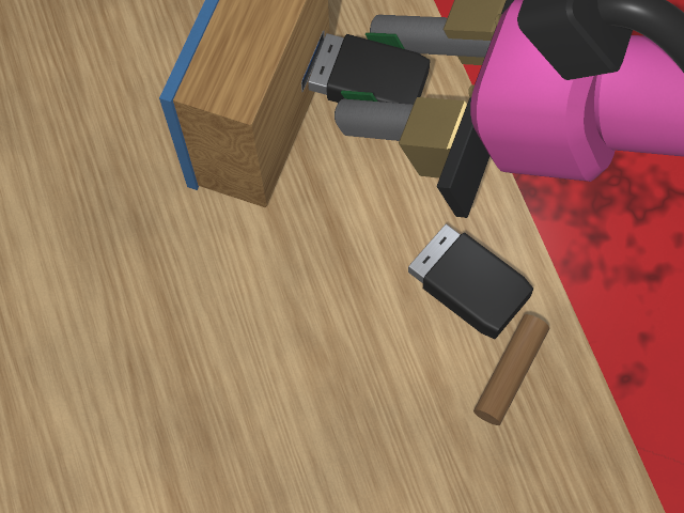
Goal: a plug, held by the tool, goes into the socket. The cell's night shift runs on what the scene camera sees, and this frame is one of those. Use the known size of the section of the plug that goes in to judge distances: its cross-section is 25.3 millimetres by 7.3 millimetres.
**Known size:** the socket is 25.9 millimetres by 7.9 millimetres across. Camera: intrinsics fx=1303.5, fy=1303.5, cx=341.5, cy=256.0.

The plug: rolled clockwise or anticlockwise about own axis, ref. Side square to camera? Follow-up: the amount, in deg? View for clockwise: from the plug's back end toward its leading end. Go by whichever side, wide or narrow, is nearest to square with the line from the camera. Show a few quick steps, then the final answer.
Across its leading end, its midline runs from [308, 86] to [326, 37]
Square to the camera, that would run from [309, 90] to [325, 32]
So it's rolled about 29° clockwise
So: clockwise, 29 degrees

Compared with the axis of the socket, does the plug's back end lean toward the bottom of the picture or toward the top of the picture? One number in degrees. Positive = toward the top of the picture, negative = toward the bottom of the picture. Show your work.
Leading end at [317, 61]
30 mm back along its center line: [384, 79]
If it were straight, that would be at [383, 82]
The difference has a component of 2.5 px toward the top of the picture
At about 2.38 px/mm, that's 2.5 / 2.38 = 1.1 mm
Its back end leans asin(1.1 / 30) = 2° that way, so its leading end points toward the bottom of the picture
So: 2

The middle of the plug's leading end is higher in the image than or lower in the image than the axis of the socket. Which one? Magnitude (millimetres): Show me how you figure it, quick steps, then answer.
Leading end at [317, 61], socket at [312, 61]
Gap along the axis ≈ 2.4 mm
Pushed straight in, it lands at [312, 59]
Its miss has a component of 1.0 px toward the top of the picture
Scale that way ≈ 2.36 px/mm
Offset = 1.0 / 2.36 = 0.4 mm
So: higher, 0.4 mm
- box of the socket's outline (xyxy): [301, 31, 323, 90]
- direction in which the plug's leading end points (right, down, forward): [-0.95, -0.28, 0.13]
